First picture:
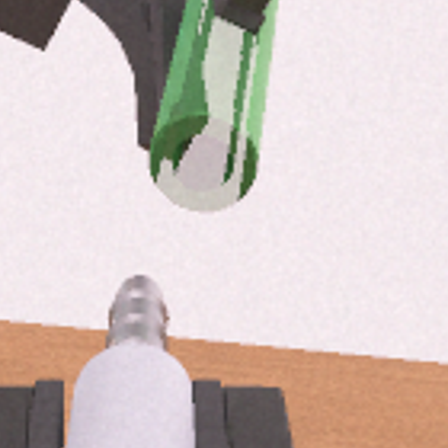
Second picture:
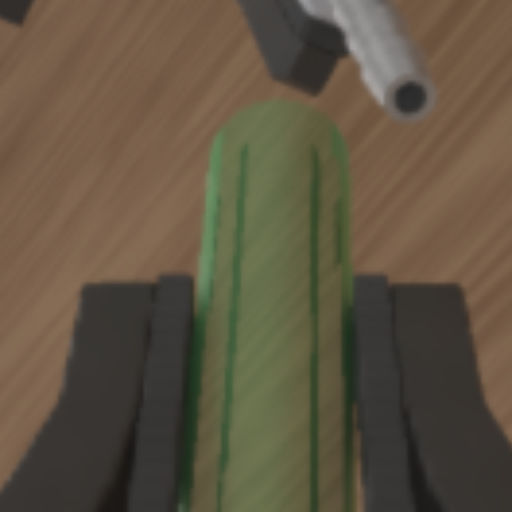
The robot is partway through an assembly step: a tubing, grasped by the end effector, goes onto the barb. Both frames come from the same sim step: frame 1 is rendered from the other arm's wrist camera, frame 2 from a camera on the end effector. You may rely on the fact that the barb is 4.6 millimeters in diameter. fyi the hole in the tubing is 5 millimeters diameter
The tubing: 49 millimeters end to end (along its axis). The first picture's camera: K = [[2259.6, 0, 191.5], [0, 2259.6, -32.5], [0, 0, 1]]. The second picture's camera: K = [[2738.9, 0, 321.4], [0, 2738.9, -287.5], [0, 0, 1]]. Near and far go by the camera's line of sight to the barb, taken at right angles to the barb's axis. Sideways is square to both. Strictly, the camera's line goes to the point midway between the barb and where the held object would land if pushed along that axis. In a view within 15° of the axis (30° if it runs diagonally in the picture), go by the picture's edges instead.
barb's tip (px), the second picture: (410, 98)
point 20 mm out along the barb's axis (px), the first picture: (143, 227)
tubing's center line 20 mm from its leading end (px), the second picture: (274, 313)
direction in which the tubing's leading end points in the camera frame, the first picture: [-0.08, 0.30, -0.95]
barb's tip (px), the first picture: (139, 297)
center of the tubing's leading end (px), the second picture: (279, 162)
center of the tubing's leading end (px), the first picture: (202, 163)

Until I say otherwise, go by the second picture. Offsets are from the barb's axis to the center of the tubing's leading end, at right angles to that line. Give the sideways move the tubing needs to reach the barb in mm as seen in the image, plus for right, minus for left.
+9 mm

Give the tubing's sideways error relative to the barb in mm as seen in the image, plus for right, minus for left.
-9 mm
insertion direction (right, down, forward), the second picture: [-0.17, -0.26, 0.95]

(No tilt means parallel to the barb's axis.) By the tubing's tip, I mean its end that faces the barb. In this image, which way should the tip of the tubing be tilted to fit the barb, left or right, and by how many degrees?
Left, 9 degrees

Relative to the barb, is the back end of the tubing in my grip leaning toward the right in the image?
No
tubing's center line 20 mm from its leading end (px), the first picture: (219, 77)
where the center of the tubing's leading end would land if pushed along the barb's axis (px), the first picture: (203, 188)
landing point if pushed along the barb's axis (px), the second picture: (261, 112)

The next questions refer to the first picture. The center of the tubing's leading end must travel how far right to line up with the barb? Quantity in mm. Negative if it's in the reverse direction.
-5

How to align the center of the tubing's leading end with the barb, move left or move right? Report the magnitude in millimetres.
5 mm left
